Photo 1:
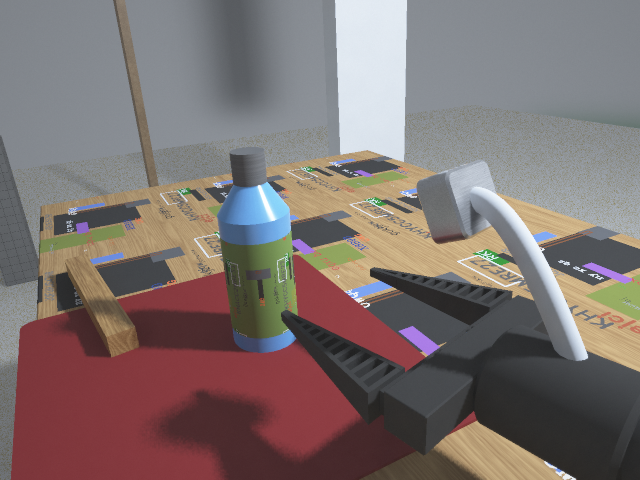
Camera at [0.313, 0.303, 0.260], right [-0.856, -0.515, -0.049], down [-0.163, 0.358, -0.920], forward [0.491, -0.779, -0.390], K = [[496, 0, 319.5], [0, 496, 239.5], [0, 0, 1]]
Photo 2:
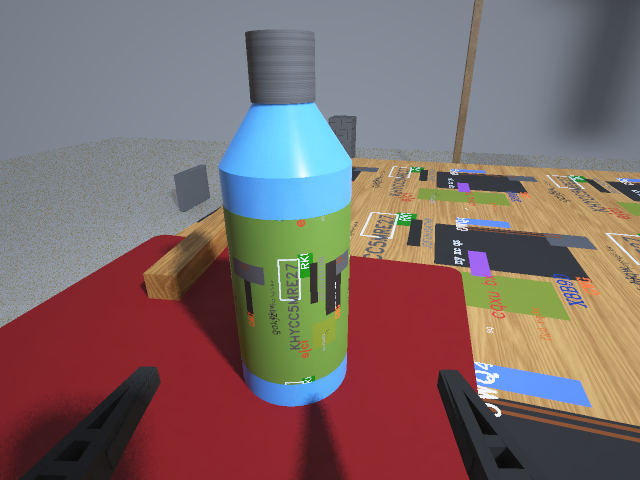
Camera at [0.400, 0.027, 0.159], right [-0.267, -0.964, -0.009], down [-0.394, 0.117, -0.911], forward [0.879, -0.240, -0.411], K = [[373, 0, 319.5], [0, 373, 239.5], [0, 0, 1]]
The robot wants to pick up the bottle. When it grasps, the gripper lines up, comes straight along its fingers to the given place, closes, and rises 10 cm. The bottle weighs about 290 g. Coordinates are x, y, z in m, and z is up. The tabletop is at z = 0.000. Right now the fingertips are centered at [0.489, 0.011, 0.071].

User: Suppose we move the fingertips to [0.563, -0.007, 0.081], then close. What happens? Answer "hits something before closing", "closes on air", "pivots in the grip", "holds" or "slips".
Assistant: holds

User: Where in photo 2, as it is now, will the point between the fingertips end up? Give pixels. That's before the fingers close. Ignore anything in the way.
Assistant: [301, 245]

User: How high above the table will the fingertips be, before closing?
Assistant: 0.081 m

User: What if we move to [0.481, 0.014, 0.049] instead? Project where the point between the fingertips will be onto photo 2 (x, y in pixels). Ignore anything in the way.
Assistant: [295, 449]

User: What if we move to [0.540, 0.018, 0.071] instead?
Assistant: [257, 294]
